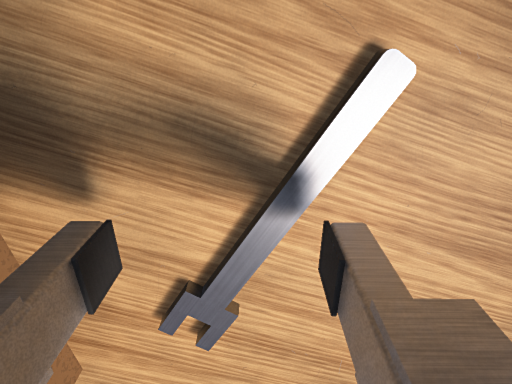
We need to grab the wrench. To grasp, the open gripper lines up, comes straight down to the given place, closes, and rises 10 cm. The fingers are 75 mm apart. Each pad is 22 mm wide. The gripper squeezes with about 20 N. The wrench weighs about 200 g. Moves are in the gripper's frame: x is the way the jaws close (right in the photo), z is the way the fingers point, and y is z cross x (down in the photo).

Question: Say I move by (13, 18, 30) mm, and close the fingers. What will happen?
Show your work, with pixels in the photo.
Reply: Open fingertips: (178, 239) and (332, 240)
Their height above the table: 6 mm
Way in: clear.
The fingers overlap it by 3 mm from their tips.
Width at the pads: 29 mm
Once gripped, the pads press on it head-on.
Weight: about 200 g
Center of mass: (259, 238), 0 mm horizontally from the middle of where it's gripped
The pads can hold that.
Answer: It's held firmly, and lifts cleanly.
